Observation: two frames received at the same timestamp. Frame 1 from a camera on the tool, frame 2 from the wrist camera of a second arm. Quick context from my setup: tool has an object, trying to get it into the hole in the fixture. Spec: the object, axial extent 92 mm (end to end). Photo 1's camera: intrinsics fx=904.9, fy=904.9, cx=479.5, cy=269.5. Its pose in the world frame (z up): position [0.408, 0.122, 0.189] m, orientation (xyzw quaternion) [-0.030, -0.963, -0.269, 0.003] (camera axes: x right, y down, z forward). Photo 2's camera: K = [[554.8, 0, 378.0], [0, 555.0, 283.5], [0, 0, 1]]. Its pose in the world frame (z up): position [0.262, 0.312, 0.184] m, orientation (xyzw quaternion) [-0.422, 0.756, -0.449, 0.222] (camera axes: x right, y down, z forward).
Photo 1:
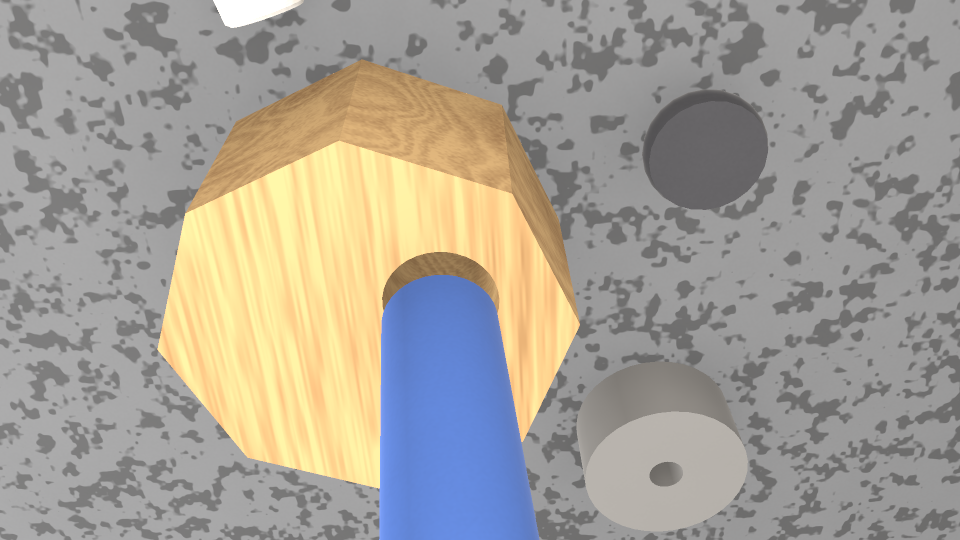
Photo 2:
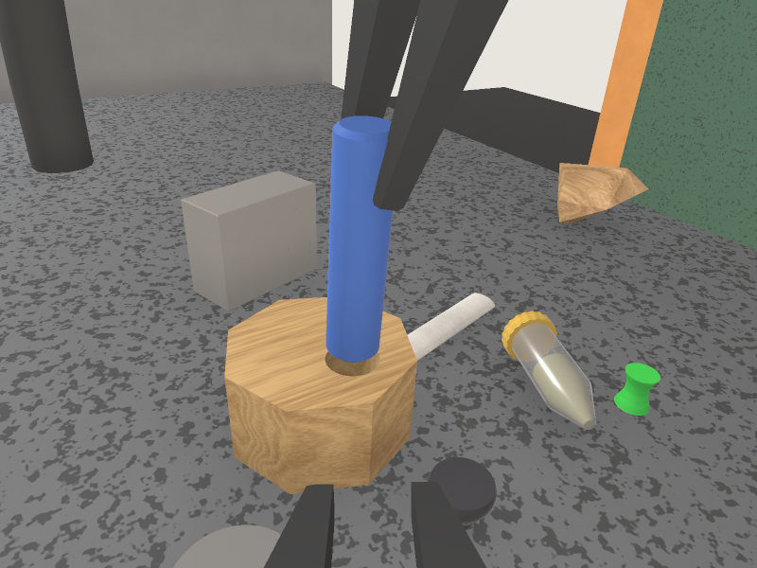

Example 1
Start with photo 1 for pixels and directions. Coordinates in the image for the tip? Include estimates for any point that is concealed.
(439, 318)
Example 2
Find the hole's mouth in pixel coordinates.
(440, 302)
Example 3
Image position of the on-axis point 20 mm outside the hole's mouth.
(439, 366)
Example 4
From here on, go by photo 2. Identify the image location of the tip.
(352, 347)
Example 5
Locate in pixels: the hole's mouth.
(352, 358)
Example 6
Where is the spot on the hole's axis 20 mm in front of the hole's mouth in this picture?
(353, 317)
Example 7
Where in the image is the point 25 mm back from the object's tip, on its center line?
(355, 297)
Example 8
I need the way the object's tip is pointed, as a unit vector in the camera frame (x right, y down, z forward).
[-0.08, 0.83, 0.55]
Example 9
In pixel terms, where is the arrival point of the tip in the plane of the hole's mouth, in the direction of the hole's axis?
(352, 358)
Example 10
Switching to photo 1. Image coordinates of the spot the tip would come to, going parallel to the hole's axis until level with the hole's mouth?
(440, 302)
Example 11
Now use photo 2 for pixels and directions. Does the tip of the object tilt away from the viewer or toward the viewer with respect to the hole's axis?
away
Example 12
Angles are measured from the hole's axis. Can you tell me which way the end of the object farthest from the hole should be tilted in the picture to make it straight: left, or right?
Left
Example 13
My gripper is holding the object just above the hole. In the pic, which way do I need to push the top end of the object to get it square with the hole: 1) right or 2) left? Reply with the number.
2
